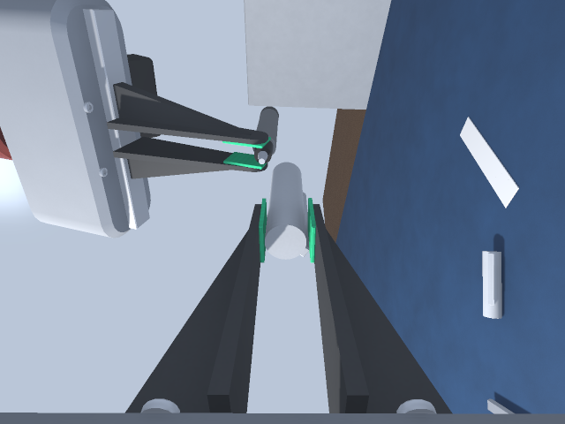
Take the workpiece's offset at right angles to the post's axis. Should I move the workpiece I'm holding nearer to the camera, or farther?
I should move it nearer.
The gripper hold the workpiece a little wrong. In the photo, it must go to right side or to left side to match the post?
Left side
